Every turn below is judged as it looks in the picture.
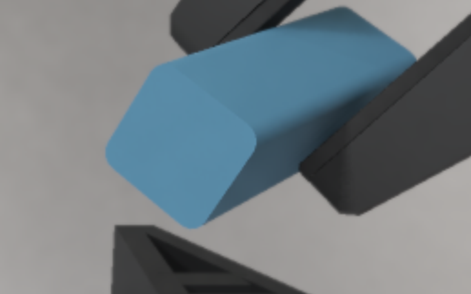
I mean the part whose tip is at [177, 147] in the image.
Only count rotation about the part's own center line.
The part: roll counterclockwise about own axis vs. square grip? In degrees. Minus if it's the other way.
9.1

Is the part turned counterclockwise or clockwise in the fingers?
counterclockwise
